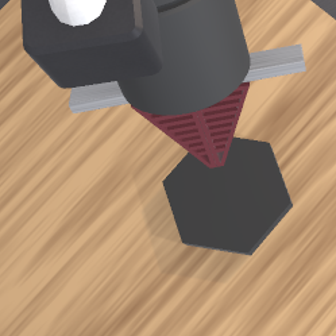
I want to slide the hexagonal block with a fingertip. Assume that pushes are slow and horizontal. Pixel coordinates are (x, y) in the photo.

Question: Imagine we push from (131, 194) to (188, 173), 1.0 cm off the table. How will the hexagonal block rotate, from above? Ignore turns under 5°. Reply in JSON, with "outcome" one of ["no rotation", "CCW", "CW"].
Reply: {"outcome": "CW"}
